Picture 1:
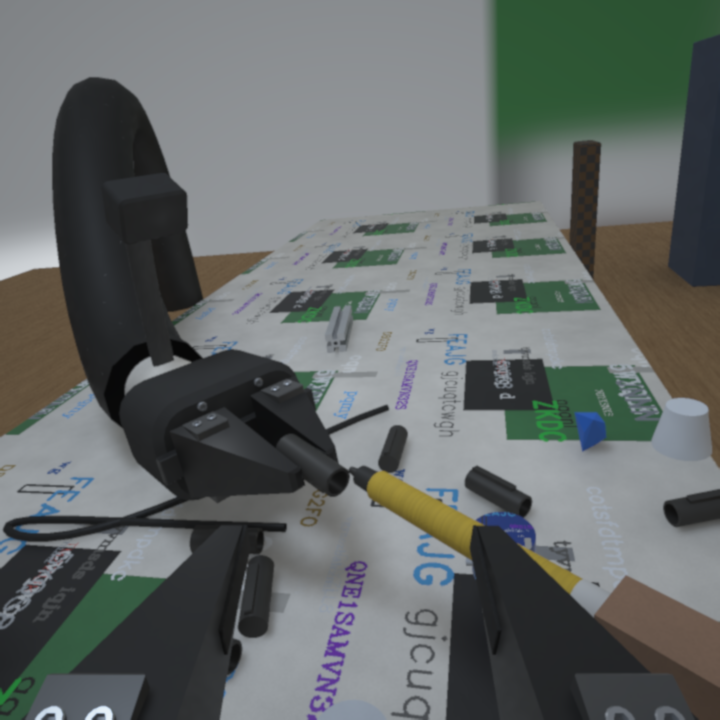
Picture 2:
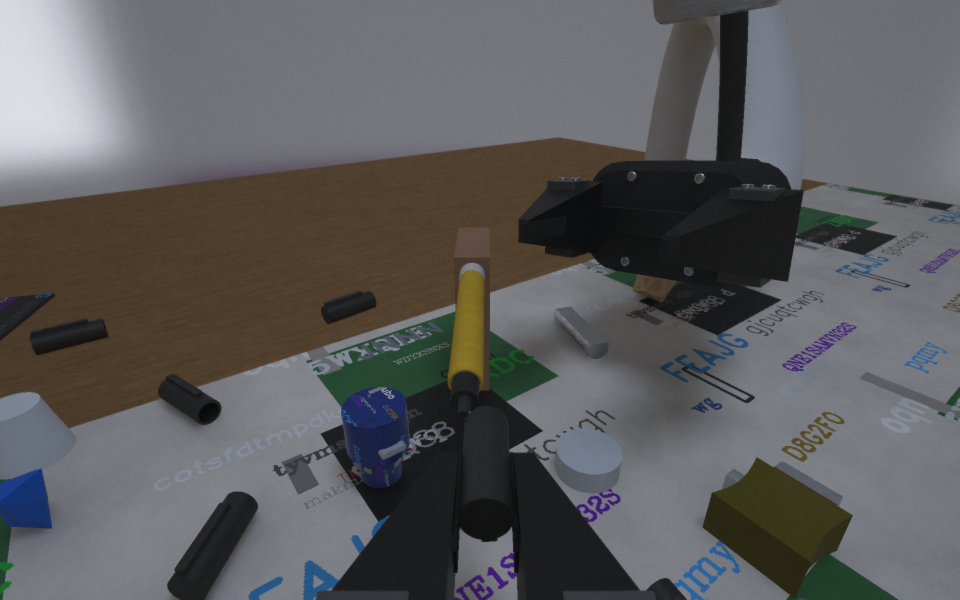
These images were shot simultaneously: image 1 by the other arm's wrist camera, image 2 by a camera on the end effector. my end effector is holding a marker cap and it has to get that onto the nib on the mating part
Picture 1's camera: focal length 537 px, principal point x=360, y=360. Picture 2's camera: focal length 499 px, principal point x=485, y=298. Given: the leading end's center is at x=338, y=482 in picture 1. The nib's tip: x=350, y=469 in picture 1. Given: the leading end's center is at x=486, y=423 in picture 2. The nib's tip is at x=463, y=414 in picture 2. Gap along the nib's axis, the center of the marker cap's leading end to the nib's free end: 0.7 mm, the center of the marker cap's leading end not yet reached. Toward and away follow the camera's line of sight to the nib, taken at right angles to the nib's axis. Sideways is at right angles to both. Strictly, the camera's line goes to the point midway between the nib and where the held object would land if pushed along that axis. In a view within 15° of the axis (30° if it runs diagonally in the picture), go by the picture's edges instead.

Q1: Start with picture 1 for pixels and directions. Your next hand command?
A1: Tilt the marker cap's back end 2 deg toward the bottom of the picture and 2 deg further from the camera, pivoting on its leading end. Shift the marker cap 7.5 mm toward the top of the picture and 2.2 mm further from the camera. Then guide it straight on.

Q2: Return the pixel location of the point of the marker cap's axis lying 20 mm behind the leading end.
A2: x=310, y=463

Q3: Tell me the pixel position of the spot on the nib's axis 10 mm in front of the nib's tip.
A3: x=336, y=461

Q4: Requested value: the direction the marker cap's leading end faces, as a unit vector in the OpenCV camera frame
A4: [0.66, 0.28, -0.70]

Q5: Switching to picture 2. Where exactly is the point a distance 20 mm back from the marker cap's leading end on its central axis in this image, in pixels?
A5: x=486, y=467

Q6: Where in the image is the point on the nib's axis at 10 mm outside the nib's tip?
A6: x=462, y=436

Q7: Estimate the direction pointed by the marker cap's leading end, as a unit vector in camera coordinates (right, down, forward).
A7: [0.01, -0.39, 0.92]

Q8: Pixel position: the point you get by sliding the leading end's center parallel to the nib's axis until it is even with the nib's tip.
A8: x=486, y=422

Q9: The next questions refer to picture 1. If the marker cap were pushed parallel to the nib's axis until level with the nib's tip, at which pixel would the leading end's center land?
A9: x=339, y=483
